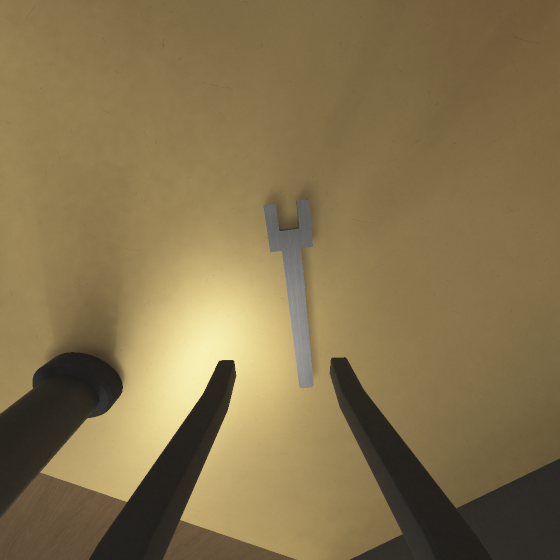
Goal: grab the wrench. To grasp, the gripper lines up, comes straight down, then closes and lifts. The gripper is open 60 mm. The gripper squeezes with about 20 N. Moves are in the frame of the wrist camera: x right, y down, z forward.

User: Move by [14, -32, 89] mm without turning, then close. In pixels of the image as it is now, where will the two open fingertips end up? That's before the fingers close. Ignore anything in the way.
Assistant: [266, 302] and [322, 301]

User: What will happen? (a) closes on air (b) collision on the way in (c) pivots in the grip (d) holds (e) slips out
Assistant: d

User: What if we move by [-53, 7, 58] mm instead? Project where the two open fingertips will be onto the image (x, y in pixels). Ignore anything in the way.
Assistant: [191, 348] and [256, 346]

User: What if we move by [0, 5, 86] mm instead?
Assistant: [253, 338] and [310, 336]

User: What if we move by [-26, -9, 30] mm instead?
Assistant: [210, 340] and [287, 338]

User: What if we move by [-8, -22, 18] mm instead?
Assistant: [229, 326] and [312, 324]
